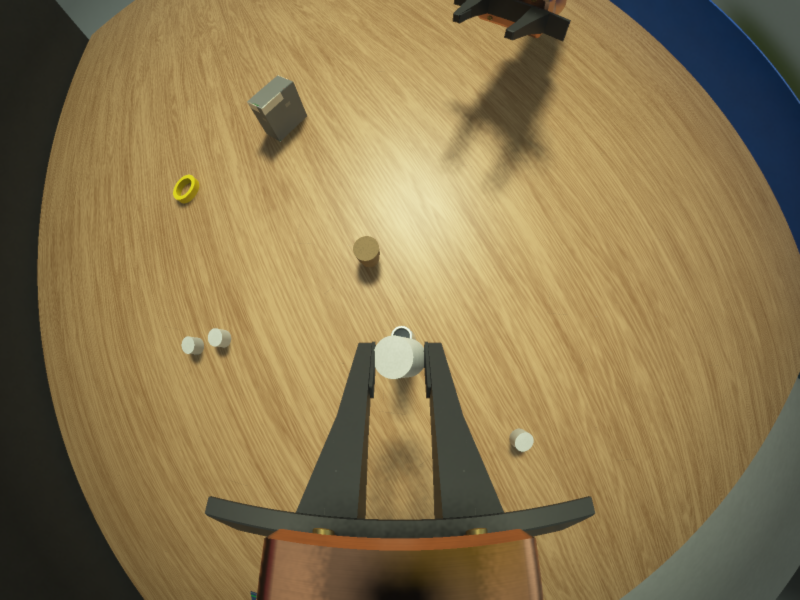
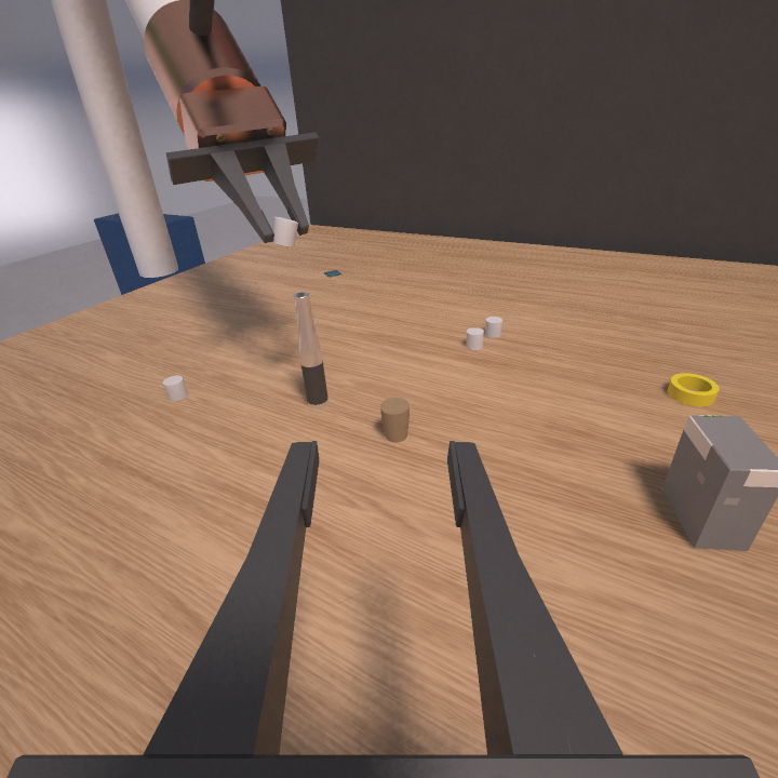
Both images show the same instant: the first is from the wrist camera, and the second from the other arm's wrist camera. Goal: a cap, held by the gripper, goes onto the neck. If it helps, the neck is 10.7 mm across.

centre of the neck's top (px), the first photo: (401, 336)
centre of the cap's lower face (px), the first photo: (408, 357)
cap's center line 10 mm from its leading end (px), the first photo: (398, 357)
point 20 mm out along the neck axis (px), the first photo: (400, 333)
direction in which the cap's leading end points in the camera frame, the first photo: [0.37, 0.18, 0.91]
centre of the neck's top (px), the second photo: (301, 294)
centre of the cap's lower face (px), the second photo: (282, 244)
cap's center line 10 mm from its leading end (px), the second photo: (285, 228)
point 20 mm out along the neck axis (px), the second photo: (296, 266)
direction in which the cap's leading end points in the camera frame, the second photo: [-0.24, 0.90, 0.36]
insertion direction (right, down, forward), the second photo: [0.06, 0.85, 0.53]
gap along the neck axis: 0.0329 m
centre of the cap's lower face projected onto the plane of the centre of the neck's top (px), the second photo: (290, 291)
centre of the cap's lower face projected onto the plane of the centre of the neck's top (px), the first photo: (408, 357)

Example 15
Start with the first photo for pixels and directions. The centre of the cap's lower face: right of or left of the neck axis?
right

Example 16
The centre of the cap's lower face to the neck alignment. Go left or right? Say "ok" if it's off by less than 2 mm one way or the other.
left

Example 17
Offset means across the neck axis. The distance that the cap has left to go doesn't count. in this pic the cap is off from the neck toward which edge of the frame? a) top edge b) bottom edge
b

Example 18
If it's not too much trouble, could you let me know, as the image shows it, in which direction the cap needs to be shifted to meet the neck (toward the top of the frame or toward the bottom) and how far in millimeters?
Toward the top of the frame, 10.8 mm
